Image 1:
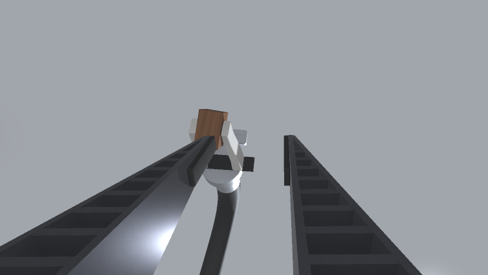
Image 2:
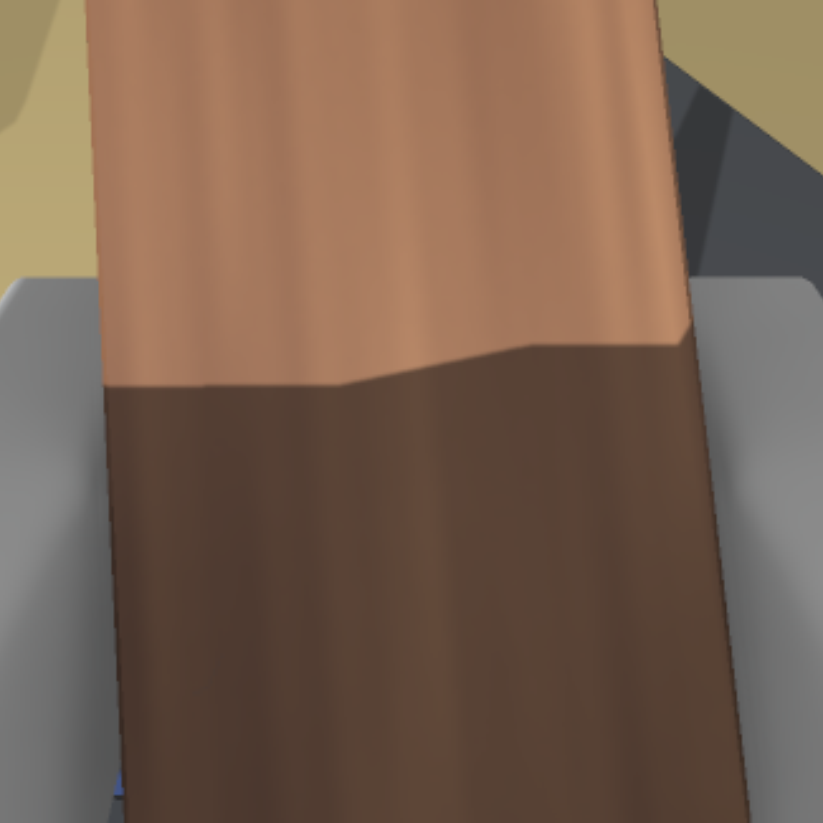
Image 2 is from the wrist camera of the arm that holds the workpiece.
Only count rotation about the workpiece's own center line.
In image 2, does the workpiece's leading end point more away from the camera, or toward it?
away
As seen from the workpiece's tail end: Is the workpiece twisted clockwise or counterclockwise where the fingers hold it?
counterclockwise
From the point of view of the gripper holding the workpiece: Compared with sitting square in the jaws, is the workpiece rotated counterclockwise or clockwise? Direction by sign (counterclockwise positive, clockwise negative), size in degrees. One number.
+5
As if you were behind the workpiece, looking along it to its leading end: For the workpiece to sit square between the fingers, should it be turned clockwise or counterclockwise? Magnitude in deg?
clockwise, 5 degrees
